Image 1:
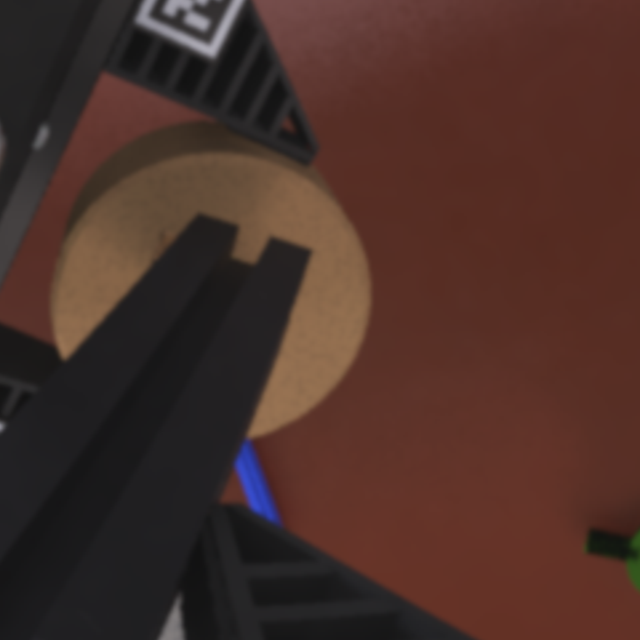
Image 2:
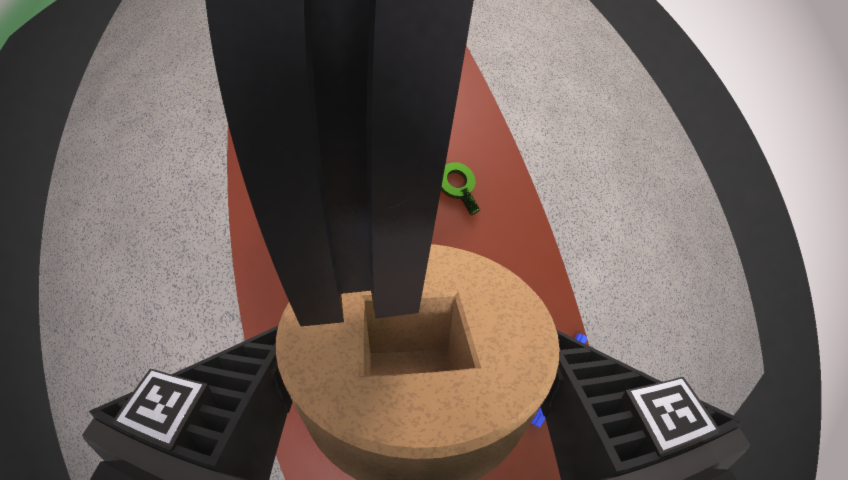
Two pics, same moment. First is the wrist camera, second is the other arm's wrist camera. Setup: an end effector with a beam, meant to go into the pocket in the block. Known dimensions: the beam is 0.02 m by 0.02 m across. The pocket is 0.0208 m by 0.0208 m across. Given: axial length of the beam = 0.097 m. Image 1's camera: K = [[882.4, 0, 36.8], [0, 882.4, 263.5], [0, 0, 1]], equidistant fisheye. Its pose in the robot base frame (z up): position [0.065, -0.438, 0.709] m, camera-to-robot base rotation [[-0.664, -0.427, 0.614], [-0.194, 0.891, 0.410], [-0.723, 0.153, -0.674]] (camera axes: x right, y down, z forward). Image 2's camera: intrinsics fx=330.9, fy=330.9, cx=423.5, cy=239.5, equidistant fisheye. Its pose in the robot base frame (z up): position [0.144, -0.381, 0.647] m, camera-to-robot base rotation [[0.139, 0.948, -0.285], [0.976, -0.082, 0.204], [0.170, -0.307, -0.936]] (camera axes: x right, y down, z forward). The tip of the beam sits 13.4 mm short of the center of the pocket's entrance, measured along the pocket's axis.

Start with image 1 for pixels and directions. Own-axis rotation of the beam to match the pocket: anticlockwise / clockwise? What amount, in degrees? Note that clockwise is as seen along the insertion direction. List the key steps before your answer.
Across its tip, its midline runs from (184, 266) to (295, 303)
Matched to the pocket, that would run from (186, 260) to (293, 310)
So it's rolled about 7° anticlockwise
So: Clockwise, 7°
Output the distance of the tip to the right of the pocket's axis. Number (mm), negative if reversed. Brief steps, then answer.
Tip at (239, 284), pocket at (198, 302)
Gap along the axis ≈ 13.4 mm
Pushed straight in, it lands at (232, 254)
Its miss has a component of 41.8 px to the right
Scale that way ≈ 5.42 px/mm
Offset = 41.8 / 5.42 = 7.7 mm
So: +7.7
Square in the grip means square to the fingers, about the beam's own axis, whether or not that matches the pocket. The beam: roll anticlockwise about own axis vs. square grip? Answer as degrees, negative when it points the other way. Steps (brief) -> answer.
Across its tip, its midline runs from (184, 266) to (295, 303)
Square in the fingers, that would run from (182, 276) to (298, 293)
So it's rolled about 11° clockwise
So: -11
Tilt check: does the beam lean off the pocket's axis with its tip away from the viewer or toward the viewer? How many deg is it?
Away, 7°
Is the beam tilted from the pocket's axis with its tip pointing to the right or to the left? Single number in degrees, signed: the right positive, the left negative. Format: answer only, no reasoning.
+16
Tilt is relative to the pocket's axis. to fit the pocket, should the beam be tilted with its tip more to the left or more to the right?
left
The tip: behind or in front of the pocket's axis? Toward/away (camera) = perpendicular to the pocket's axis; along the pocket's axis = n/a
In front
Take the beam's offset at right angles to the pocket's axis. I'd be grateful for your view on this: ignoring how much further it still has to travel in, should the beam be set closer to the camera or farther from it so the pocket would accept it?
farther
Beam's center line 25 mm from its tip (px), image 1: (205, 343)
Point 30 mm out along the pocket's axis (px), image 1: (207, 386)
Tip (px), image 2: (353, 272)
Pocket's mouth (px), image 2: (414, 329)
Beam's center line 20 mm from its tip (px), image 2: (345, 186)
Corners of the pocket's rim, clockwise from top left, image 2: (364, 297), (455, 293), (476, 365), (362, 373)
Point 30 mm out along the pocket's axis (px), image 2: (418, 191)
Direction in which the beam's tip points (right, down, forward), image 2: [-0.10, 0.66, 0.74]
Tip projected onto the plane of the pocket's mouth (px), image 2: (359, 323)
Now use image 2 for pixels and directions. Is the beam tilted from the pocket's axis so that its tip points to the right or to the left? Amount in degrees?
Left, 2°
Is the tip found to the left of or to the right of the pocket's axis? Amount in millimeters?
Left, 11.2 mm
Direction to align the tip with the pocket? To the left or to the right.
Right
